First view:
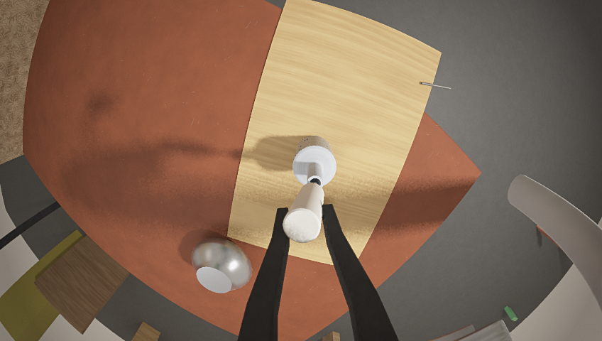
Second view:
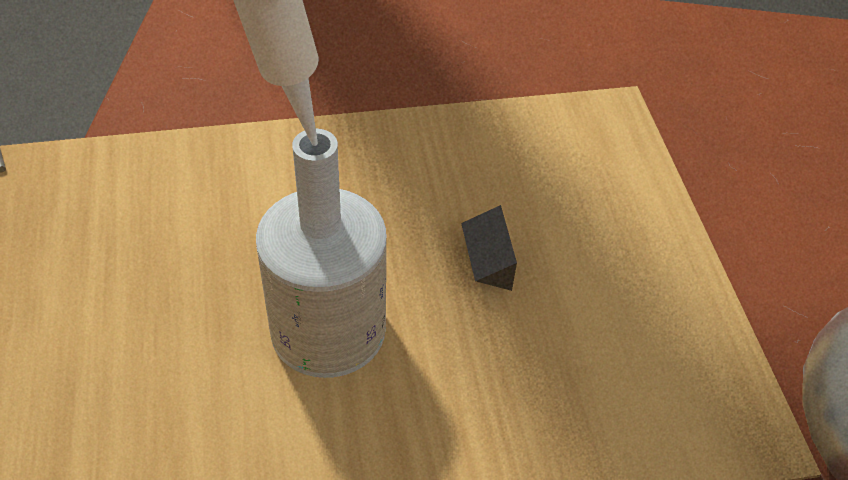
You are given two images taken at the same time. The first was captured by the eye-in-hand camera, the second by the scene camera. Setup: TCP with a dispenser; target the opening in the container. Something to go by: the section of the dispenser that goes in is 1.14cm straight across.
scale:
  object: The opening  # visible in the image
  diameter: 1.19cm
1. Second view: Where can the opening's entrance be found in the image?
(314, 144)
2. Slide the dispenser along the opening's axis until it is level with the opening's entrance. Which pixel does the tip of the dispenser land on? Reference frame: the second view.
(314, 144)
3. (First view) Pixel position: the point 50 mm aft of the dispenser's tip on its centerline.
(311, 196)
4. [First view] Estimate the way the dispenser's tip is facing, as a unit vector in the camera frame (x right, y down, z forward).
[0.11, -0.13, 0.99]
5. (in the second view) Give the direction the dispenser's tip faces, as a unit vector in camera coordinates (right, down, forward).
[0.09, 0.51, 0.86]
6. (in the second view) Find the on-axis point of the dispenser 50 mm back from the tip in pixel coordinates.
(285, 53)
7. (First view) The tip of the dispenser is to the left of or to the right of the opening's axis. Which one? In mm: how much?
0 mm
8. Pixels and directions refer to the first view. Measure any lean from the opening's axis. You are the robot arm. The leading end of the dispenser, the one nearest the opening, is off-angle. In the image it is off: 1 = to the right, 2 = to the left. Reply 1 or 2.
1
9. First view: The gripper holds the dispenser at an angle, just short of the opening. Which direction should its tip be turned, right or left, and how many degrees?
Left, 4 degrees
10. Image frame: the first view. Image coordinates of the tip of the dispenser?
(315, 183)
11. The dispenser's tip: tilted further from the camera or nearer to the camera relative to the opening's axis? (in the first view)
Further
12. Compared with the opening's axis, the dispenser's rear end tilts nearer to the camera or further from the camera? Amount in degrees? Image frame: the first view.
Nearer, 11°
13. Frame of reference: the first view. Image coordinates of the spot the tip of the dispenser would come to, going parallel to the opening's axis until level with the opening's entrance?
(315, 183)
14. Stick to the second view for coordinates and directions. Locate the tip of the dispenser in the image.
(314, 143)
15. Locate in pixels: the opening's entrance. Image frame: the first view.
(315, 183)
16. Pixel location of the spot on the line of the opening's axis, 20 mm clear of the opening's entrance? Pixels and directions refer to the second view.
(312, 104)
